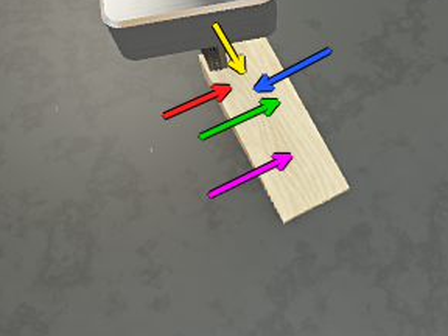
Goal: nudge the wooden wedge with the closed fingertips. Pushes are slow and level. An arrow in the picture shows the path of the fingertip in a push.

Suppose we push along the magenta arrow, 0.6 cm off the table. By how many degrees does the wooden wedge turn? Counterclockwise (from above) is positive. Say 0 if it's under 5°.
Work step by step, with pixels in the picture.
The push goes from (210, 194) to (288, 156).
In the picture, it goes mostly right.
The center of mass is at (261, 105).
The push's line passes below the center of mass.
Pushing right, below the center of mass, turns it counterclockwise.
Answer: 25
